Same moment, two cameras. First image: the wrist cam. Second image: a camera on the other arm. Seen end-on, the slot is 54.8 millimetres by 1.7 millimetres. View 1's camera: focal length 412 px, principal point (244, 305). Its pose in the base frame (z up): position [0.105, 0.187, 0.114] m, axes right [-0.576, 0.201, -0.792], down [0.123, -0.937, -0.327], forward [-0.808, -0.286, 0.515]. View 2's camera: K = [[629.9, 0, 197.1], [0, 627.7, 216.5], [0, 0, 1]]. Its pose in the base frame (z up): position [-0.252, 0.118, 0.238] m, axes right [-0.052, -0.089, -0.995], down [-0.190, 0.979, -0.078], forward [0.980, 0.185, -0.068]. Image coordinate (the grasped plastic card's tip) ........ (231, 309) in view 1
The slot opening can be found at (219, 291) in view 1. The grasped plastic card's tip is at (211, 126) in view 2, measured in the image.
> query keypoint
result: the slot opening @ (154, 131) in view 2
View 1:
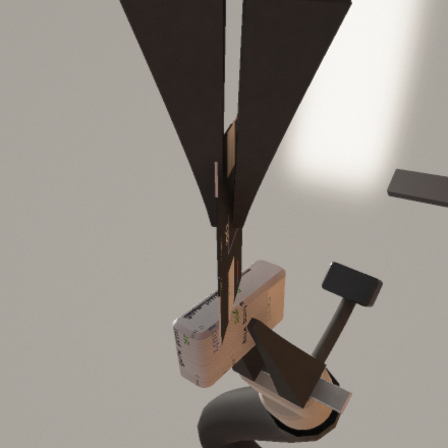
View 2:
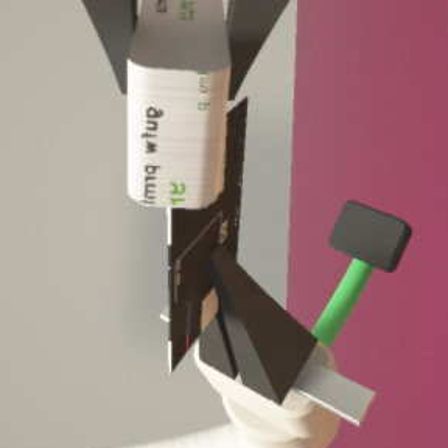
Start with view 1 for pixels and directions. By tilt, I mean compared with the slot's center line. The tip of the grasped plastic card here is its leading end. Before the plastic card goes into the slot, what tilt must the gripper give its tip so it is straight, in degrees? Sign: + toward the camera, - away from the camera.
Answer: +2°
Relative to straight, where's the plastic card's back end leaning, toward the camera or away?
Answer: It's leaning toward the camera.
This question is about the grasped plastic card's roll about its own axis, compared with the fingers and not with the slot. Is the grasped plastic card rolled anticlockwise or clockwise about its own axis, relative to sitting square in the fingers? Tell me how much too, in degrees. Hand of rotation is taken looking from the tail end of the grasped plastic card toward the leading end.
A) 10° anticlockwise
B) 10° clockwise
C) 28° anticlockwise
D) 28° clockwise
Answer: B
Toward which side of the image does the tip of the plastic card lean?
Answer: Left
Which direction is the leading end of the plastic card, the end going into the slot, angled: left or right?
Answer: left
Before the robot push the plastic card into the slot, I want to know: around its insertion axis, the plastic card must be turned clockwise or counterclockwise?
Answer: Clockwise
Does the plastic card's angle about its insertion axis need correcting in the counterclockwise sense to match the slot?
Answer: No.
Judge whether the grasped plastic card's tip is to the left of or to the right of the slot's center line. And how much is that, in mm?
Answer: 6 mm right
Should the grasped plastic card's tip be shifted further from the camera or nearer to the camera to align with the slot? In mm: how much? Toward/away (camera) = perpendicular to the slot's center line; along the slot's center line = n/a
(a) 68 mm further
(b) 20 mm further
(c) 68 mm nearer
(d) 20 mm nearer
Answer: b
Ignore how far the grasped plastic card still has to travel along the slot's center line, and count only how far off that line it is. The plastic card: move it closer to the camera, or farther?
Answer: Farther
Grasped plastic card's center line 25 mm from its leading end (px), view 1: (231, 266)
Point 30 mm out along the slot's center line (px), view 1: (216, 241)
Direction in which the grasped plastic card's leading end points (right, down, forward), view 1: [-0.02, 0.78, 0.63]
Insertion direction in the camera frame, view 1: [0.02, 0.80, 0.61]
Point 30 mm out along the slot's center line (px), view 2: (151, 215)
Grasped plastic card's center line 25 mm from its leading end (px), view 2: (209, 194)
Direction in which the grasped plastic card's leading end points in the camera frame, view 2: [0.02, -0.82, -0.57]
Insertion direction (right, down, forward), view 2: [0.07, -0.82, -0.56]
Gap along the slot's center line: 3 mm
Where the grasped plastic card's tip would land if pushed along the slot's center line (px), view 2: (212, 117)
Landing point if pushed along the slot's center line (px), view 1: (231, 314)
